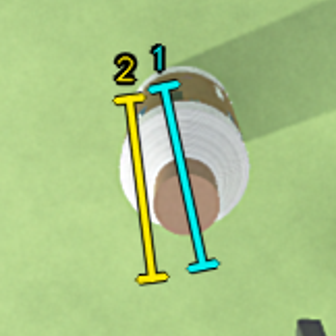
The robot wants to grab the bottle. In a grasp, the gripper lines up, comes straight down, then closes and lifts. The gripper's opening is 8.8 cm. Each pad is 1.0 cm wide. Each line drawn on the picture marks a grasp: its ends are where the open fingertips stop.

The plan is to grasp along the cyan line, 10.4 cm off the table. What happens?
It's held firmly, and lifts cleanly.
